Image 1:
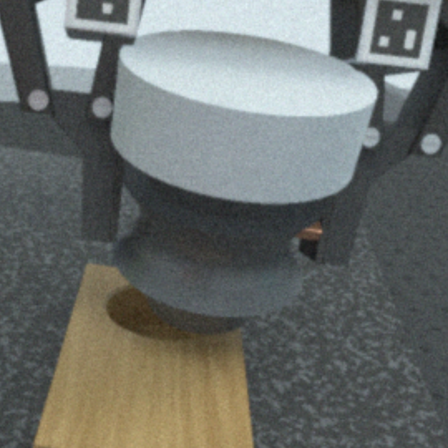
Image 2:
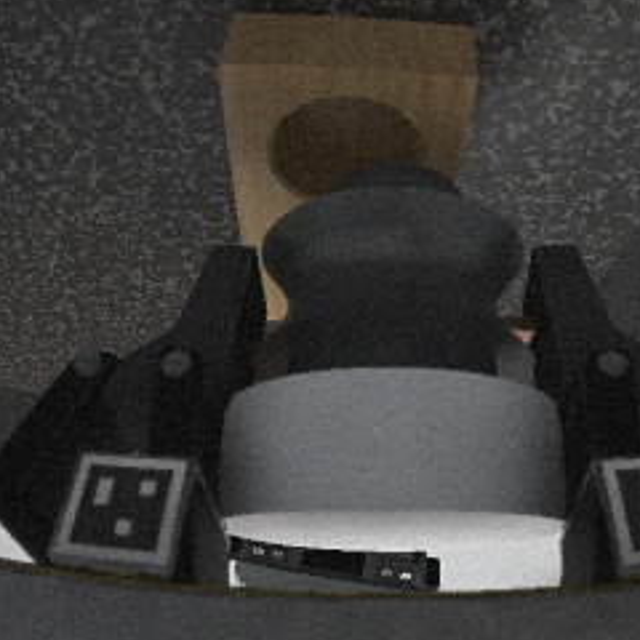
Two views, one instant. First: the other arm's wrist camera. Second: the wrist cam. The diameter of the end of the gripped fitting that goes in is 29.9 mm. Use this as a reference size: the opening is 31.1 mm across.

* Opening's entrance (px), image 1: (160, 309)
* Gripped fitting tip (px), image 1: (198, 303)
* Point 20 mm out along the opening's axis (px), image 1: (171, 246)
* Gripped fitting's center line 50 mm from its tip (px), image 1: (234, 131)
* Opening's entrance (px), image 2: (347, 157)
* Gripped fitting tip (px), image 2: (392, 205)
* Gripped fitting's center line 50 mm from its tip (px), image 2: (391, 448)
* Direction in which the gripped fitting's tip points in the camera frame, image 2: [0.00, -0.89, 0.46]
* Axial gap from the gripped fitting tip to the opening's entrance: 6.9 mm
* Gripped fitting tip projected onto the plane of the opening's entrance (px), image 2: (392, 180)
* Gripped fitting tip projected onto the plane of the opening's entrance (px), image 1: (194, 324)
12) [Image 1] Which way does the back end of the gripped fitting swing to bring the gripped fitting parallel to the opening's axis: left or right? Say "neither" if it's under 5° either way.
neither
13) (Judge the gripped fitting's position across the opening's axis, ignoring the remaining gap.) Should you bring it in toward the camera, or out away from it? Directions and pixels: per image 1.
Out away from it
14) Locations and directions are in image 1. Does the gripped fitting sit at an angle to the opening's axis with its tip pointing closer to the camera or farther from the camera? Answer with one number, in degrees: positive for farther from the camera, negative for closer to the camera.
6
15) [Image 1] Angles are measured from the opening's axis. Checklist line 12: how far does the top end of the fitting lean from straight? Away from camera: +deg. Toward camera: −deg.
-6°
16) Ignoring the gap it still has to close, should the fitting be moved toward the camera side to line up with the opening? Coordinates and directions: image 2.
Yes
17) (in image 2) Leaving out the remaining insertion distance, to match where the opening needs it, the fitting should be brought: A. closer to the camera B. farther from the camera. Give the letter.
A
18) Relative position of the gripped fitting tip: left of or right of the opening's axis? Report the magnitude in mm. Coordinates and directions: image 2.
Right, 9.5 mm
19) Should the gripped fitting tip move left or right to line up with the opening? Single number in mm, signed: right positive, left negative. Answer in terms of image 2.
-9.5
